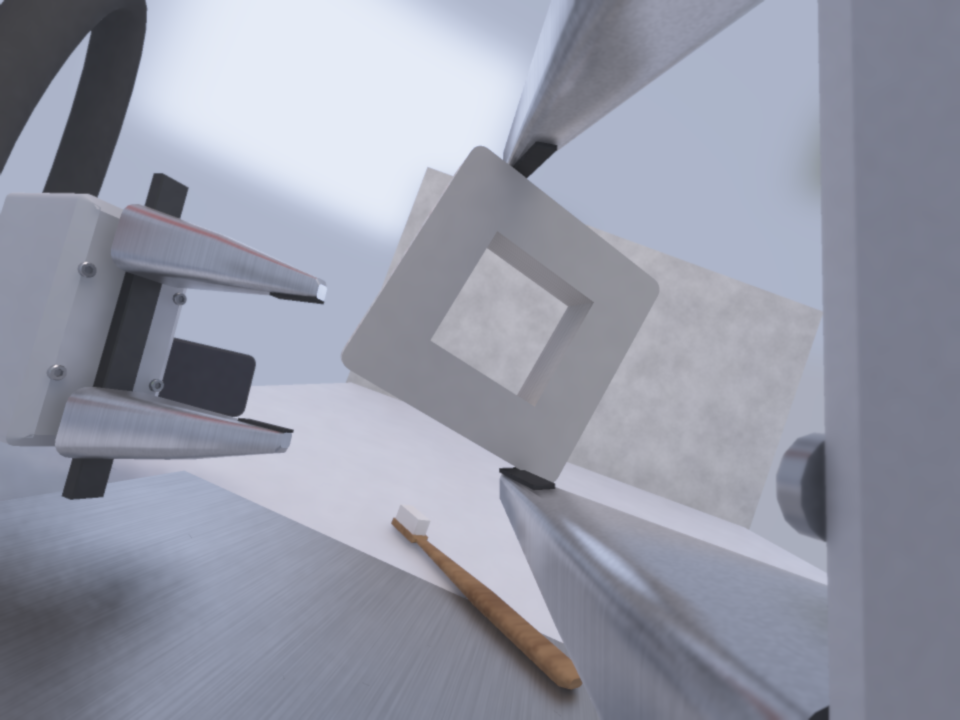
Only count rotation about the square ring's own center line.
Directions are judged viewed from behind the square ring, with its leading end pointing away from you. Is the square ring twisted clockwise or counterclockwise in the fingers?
clockwise

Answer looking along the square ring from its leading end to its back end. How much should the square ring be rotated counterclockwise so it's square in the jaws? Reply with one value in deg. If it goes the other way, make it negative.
-30

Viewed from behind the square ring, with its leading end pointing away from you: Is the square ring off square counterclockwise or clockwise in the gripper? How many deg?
30° clockwise

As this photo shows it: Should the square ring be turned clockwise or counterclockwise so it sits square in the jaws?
counterclockwise
